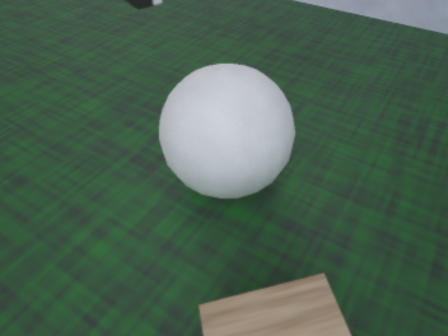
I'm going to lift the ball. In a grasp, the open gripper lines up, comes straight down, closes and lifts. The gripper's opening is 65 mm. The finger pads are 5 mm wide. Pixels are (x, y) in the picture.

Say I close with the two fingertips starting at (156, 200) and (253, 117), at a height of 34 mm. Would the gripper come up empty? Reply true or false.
true
